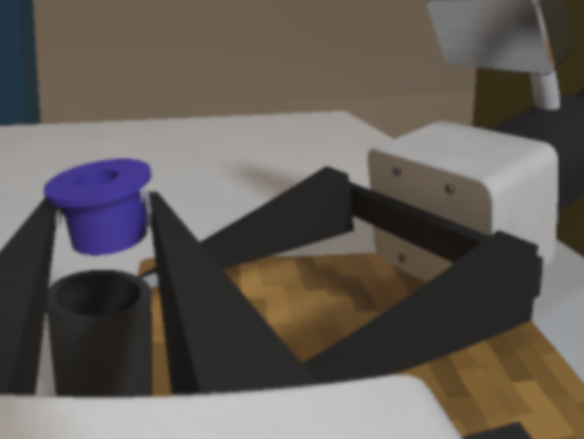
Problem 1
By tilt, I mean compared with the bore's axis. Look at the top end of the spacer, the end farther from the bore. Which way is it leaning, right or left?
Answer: Left
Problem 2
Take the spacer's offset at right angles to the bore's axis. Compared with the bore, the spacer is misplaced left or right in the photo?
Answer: Right
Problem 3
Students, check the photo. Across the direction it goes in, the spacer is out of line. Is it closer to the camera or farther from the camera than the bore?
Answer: Closer
